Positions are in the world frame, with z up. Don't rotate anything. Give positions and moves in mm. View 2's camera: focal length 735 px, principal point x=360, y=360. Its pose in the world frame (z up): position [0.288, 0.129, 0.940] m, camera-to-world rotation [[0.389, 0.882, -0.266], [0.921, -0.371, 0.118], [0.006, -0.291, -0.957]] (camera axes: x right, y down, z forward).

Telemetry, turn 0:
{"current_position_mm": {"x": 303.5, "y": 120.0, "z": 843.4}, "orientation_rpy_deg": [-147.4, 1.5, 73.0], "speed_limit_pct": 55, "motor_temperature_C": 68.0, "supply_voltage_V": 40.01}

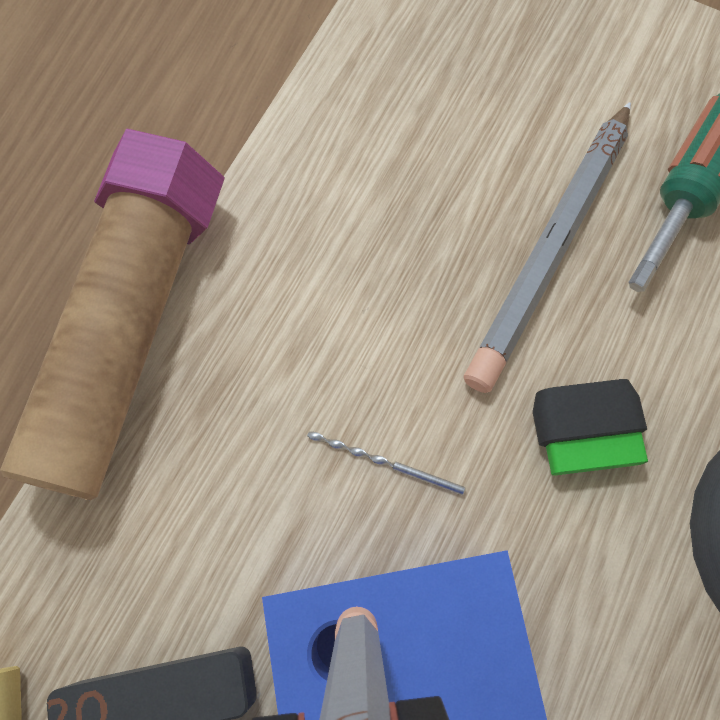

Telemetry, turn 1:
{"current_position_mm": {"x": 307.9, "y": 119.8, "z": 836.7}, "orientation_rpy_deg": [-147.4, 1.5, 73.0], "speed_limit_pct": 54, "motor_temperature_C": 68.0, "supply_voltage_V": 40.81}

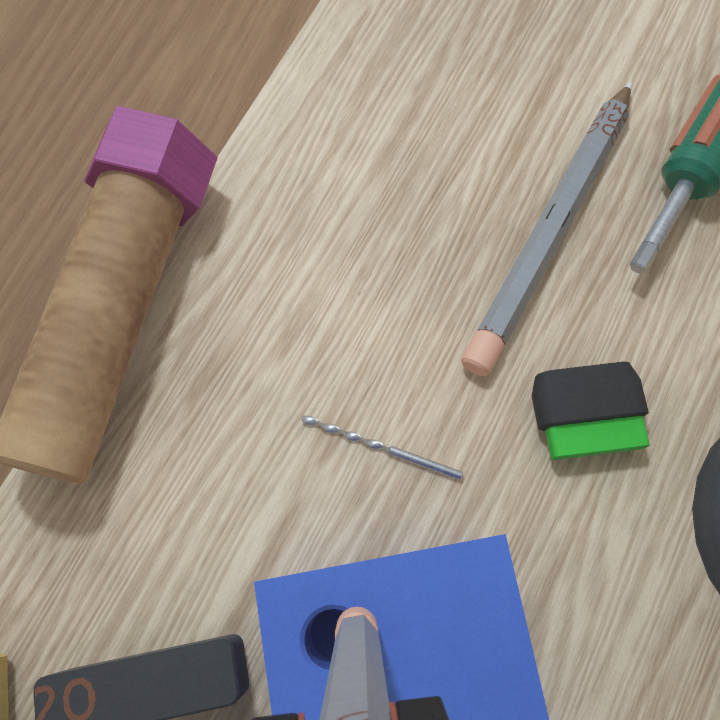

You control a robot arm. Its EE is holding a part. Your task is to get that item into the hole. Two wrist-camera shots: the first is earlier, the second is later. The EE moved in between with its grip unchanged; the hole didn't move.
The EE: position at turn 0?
{"x": 303.5, "y": 120.0, "z": 843.4}
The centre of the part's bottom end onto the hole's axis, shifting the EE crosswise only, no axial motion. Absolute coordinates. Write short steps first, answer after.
Now at {"x": 307.9, "y": 119.8, "z": 836.7}
Move by {"x": 0.5, "y": -7.2, "z": 0.0}
x: 307.9 + 0.5 = 308.4
y: 119.8 - 7.2 = 112.6
z: 836.7 + 0.0 = 836.7
Final answer: {"x": 308.4, "y": 112.6, "z": 836.7}
